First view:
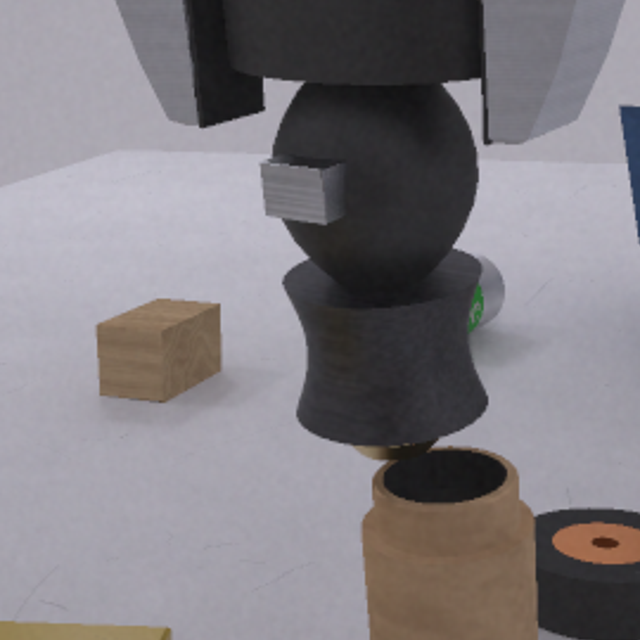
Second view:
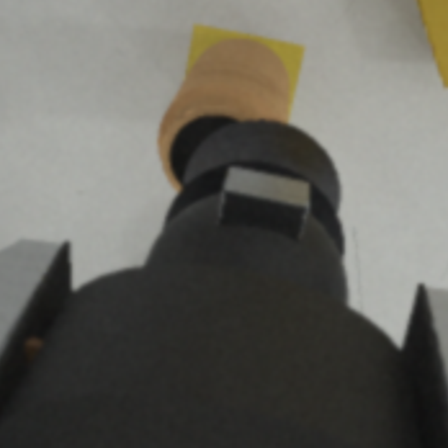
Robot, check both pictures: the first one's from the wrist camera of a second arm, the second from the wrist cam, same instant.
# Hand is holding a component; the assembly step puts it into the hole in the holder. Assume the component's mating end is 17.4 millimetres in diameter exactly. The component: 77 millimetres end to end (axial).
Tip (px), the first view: [395, 443]
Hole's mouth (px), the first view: [444, 475]
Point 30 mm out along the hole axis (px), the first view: [433, 271]
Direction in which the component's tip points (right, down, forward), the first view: [0.07, 0.91, 0.41]
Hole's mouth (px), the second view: [216, 159]
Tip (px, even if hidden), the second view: [264, 180]
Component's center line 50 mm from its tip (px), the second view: [236, 339]
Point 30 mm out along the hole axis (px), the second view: [192, 236]
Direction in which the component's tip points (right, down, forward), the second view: [0.06, -0.45, 0.89]
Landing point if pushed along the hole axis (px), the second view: [264, 175]
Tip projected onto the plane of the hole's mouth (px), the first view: [396, 459]

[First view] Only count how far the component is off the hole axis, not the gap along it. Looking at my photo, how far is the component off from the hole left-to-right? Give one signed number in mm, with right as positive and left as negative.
-7 mm

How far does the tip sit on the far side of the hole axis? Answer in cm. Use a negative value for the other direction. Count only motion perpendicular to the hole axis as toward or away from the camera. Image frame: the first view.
0.7

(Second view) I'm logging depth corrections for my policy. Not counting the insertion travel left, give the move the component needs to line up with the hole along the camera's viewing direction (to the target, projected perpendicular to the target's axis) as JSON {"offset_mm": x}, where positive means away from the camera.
{"offset_mm": -1}

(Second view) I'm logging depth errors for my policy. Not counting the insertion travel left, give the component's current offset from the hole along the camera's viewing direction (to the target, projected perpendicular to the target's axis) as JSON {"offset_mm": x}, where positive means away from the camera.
{"offset_mm": 1}
